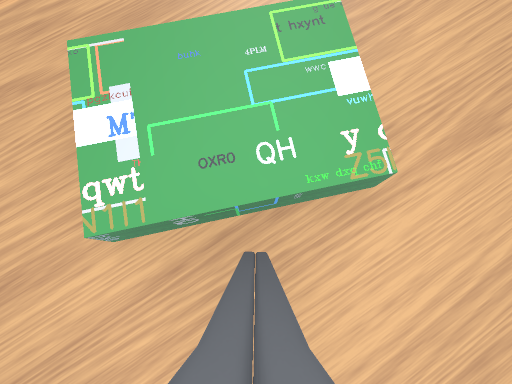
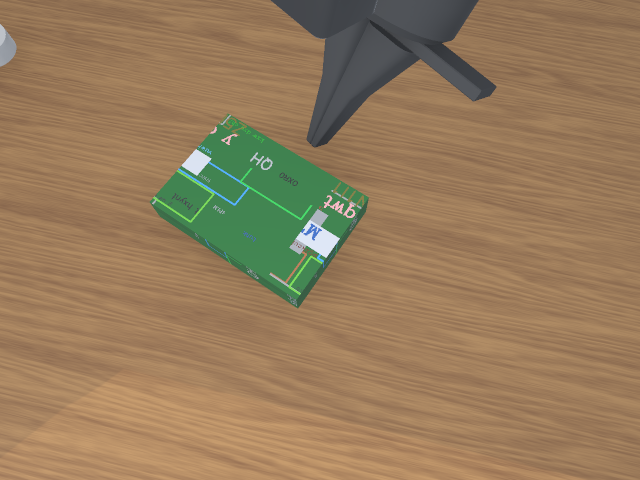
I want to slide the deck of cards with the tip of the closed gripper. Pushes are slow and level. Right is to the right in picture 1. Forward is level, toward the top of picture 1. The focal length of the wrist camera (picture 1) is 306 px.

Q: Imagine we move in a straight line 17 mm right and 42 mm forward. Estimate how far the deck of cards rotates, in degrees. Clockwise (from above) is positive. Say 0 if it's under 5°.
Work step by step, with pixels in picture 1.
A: The push goes from (255, 266) to (303, 145).
In picture 1, it goes mostly up.
The center of mass is at (226, 116). Projected to the push's height, it's at (227, 120).
The push's line passes right of the center of mass.
Pushing up, right of the center of mass, turns it counterclockwise.
Answer: -24
